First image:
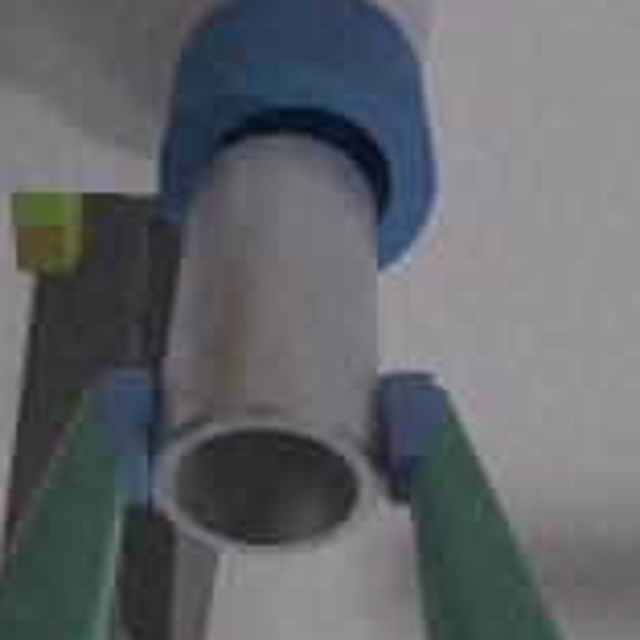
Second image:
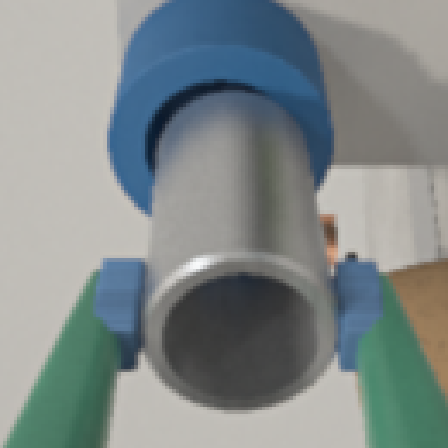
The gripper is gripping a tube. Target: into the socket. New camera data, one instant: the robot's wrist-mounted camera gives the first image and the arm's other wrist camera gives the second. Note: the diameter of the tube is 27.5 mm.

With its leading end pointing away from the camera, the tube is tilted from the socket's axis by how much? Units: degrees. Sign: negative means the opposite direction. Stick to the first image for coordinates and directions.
-3

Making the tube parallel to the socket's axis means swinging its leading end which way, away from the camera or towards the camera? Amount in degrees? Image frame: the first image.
Away, 3 degrees

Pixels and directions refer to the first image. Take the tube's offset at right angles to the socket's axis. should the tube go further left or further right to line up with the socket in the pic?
further right

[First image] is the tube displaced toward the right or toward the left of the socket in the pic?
toward the left

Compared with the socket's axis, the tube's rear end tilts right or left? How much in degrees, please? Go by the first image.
Left, 1 degree

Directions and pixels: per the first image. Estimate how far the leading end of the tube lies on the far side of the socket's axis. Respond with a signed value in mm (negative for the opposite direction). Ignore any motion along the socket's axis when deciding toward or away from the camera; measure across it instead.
0.5
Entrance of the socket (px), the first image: (297, 188)
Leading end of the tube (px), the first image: (282, 209)
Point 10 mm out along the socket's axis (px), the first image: (296, 227)
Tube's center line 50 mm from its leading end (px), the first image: (266, 479)
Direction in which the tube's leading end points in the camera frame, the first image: [0.02, -0.64, 0.77]
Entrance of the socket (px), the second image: (221, 148)
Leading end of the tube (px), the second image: (232, 160)
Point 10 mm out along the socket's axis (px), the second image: (221, 177)
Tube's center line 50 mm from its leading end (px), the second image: (241, 331)
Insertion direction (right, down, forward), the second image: [-0.04, -0.50, 0.86]
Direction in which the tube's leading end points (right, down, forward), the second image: [-0.06, -0.45, 0.89]
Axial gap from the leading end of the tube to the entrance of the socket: 5.0 mm
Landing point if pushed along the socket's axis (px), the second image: (232, 146)
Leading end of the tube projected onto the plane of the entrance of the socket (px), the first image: (283, 190)
